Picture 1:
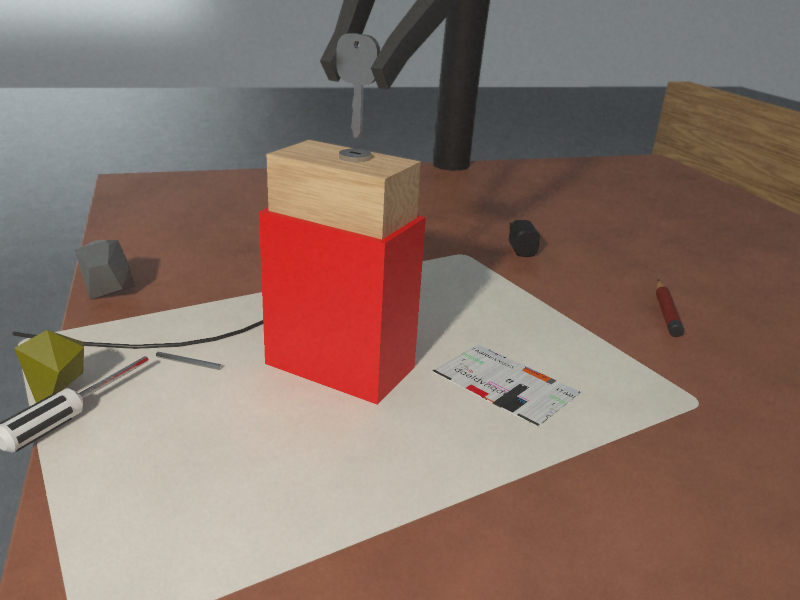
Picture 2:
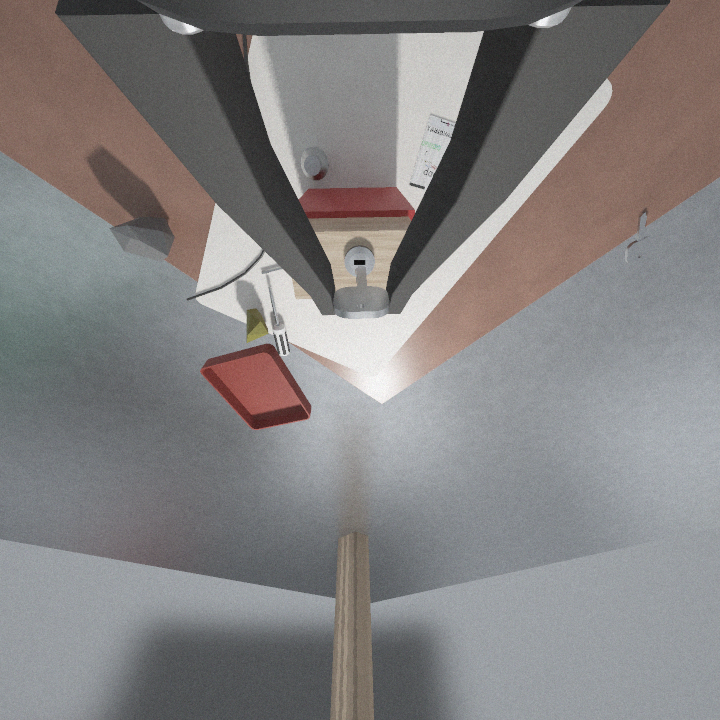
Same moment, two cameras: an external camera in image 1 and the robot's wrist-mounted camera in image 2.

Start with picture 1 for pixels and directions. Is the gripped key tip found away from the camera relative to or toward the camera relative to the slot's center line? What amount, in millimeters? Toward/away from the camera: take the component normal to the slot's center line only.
0.2 mm away
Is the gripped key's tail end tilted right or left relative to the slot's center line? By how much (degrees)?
0°
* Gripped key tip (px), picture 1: (356, 137)
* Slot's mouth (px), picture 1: (355, 152)
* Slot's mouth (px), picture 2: (359, 262)
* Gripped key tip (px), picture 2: (360, 267)
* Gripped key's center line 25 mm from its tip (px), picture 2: (360, 284)
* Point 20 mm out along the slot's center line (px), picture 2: (360, 274)
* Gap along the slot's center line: 9.4 mm
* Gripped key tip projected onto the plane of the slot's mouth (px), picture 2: (359, 262)
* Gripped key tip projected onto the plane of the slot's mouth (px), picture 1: (355, 152)
